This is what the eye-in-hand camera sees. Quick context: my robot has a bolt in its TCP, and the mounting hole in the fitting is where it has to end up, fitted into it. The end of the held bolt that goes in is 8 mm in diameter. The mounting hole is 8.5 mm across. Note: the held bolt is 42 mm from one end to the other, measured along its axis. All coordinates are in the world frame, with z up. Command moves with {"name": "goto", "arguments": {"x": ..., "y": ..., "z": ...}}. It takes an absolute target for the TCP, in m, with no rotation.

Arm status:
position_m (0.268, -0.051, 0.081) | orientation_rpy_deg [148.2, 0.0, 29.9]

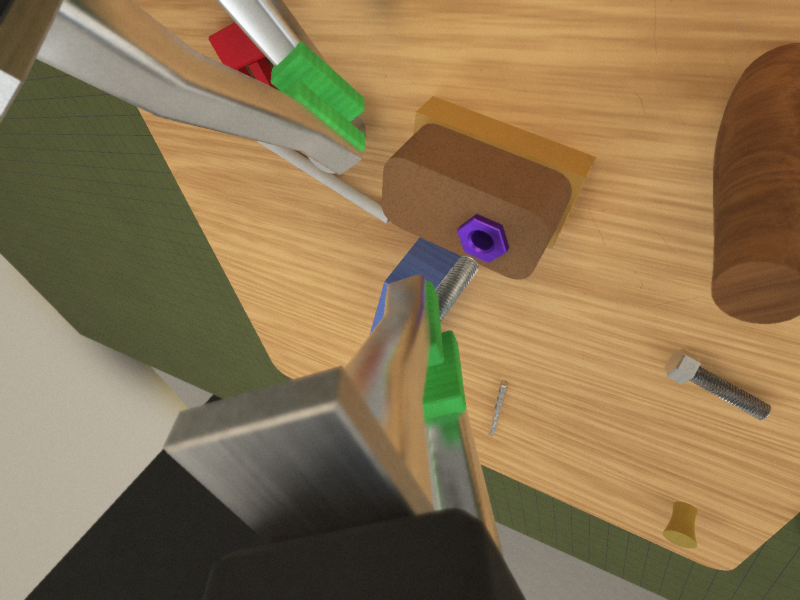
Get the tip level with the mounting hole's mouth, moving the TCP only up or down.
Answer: {"name": "goto", "arguments": {"x": 0.268, "y": -0.051, "z": 0.073}}
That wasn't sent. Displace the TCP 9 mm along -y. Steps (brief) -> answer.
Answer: Now at (0.268, -0.051, 0.081)
Move by (0.000, -0.009, 0.000)
x: 0.268 + 0.000 = 0.268
y: -0.051 - 0.009 = -0.060
z: 0.081 + 0.000 = 0.081
Answer: {"name": "goto", "arguments": {"x": 0.268, "y": -0.060, "z": 0.081}}
